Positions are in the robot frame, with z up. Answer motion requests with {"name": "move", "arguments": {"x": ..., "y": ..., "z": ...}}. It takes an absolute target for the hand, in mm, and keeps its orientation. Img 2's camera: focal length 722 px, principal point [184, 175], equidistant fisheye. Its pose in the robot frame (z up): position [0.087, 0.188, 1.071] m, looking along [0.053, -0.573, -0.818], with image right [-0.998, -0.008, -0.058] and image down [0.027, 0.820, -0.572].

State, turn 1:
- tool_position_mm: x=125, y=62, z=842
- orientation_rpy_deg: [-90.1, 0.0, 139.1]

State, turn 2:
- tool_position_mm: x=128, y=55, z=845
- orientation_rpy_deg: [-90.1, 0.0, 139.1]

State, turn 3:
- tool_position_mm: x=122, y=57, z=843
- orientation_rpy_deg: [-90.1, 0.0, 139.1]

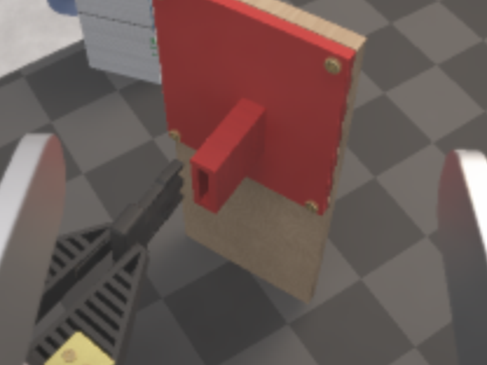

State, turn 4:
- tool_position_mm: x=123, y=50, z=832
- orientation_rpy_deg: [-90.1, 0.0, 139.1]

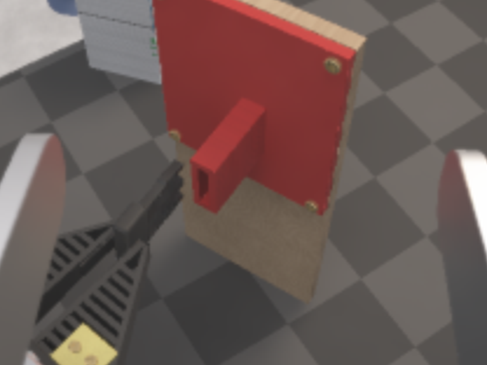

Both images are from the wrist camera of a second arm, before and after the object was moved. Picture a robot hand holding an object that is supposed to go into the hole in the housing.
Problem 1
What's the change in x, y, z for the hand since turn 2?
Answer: x=-5, y=-5, z=-13

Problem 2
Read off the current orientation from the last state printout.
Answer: [-90.1, 0.0, 139.1]
